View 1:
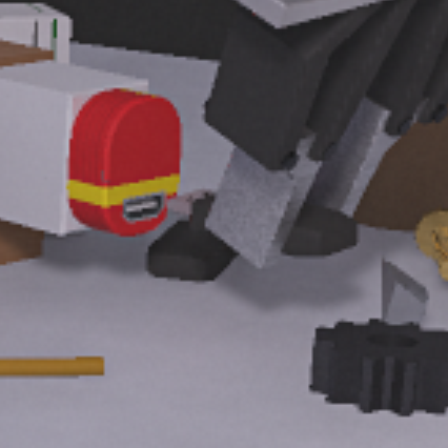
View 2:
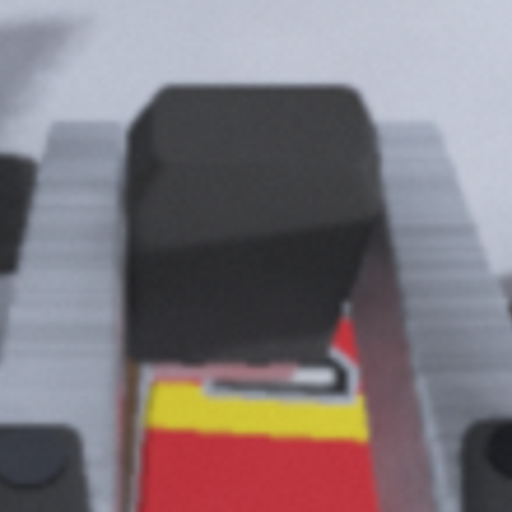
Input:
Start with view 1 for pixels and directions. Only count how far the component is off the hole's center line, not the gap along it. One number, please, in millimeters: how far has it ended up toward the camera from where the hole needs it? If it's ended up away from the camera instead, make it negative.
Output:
-5.8 mm

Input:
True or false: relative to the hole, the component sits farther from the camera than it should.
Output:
True

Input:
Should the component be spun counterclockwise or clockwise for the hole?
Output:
Clockwise

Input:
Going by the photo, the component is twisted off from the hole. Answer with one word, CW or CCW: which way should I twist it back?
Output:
CW

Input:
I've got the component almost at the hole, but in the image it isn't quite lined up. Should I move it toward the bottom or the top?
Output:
bottom
